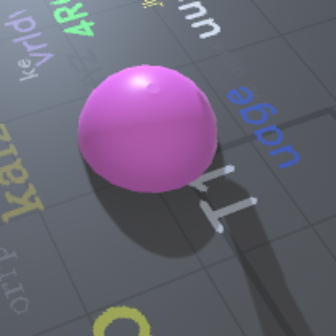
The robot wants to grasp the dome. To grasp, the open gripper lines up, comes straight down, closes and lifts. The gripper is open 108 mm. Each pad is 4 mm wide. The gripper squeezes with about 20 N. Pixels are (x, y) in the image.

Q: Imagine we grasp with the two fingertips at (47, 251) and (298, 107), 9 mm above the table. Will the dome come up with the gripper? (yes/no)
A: no
